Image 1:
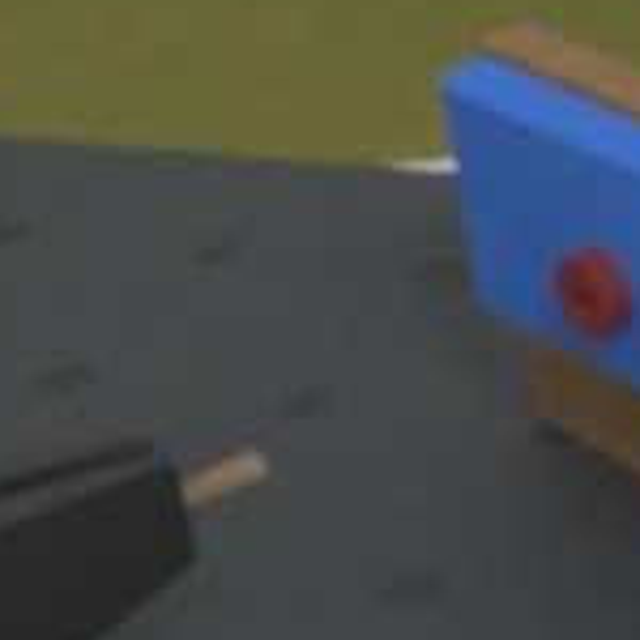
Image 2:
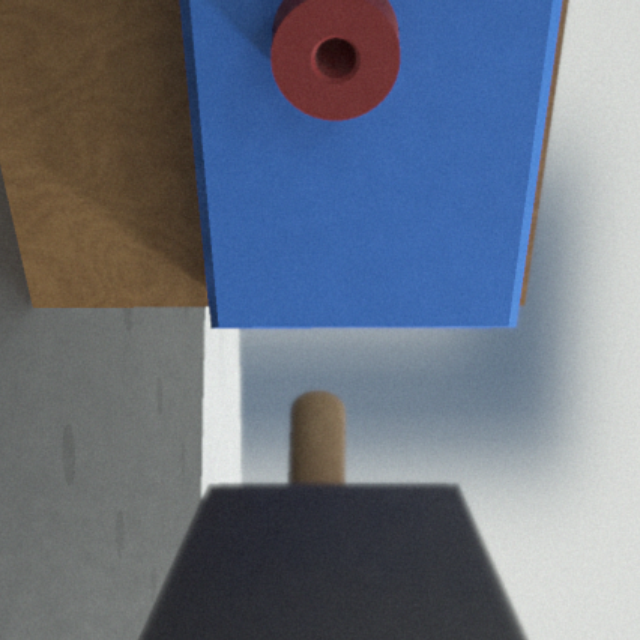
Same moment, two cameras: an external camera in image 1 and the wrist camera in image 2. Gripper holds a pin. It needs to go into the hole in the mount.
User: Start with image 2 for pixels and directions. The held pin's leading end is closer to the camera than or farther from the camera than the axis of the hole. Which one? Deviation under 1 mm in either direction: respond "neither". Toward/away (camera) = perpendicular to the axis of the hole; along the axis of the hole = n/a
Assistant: neither

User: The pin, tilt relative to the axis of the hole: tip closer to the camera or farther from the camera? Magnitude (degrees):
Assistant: Farther, 2.1 deg

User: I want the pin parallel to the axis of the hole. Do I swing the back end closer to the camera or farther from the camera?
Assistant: Farther

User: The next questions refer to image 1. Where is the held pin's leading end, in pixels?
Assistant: (258, 464)

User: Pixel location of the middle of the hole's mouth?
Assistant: (580, 300)

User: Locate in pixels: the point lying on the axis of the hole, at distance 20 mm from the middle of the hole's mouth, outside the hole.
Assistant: (478, 348)

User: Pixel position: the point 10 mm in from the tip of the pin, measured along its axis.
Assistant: (198, 491)

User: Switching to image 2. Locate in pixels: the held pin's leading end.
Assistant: (317, 411)

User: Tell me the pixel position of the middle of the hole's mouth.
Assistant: (335, 60)

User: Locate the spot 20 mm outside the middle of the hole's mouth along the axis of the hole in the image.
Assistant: (337, 151)

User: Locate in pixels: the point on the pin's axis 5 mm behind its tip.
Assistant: (317, 451)

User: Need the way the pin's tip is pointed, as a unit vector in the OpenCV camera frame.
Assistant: [0.00, -0.73, 0.68]

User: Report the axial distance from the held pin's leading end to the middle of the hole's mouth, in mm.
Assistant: 60 mm

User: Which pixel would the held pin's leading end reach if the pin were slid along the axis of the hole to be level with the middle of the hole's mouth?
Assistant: (318, 64)

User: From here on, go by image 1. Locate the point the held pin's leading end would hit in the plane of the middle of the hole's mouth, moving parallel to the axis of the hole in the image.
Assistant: (583, 311)

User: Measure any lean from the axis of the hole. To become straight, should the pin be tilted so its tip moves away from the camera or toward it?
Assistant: It should be tilted so its tip moves away from the camera.

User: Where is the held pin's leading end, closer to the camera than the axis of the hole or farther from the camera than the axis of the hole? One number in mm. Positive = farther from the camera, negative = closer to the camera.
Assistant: 1

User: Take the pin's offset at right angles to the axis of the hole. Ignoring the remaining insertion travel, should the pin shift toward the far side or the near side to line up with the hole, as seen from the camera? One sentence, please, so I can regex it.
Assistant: It should shift toward the near side.
